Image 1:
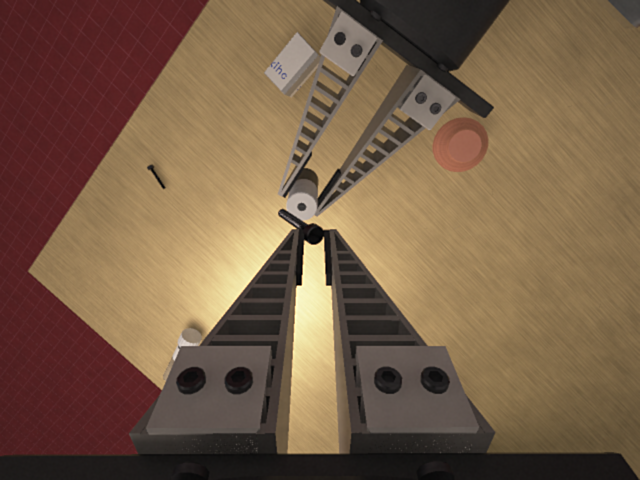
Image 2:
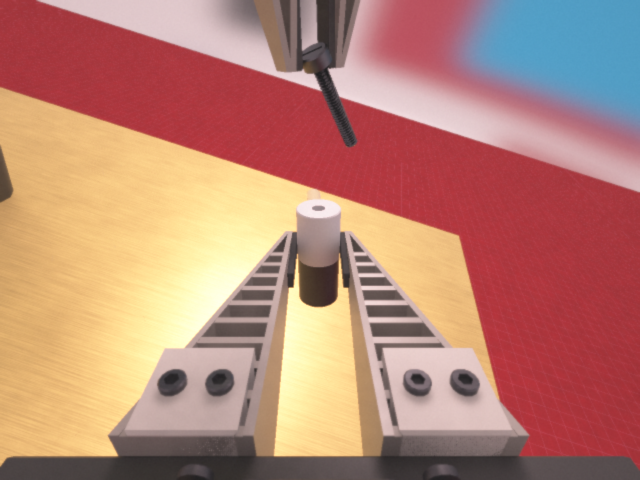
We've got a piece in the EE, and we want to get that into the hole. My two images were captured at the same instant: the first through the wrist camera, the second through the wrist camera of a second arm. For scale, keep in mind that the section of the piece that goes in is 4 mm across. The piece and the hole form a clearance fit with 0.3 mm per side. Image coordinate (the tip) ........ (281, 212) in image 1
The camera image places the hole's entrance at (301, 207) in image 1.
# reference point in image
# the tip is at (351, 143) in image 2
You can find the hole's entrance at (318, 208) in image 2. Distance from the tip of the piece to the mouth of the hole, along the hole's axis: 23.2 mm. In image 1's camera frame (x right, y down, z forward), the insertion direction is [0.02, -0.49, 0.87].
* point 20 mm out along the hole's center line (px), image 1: (299, 225)
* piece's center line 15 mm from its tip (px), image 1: (297, 223)
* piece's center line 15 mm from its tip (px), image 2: (333, 102)
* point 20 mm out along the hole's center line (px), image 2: (318, 151)
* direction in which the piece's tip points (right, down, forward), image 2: [0.39, 0.56, 0.73]
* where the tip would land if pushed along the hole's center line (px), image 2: (348, 211)
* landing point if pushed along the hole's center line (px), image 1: (286, 192)
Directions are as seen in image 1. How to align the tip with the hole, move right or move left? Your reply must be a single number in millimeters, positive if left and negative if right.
-8.5
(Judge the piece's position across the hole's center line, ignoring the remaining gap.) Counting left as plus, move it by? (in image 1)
-8.5 mm
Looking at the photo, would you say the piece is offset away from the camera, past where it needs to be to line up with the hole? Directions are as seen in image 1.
No
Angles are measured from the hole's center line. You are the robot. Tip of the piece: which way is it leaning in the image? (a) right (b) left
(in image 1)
b
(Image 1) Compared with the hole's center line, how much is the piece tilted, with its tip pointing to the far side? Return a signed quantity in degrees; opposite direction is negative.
13
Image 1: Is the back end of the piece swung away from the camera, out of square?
No
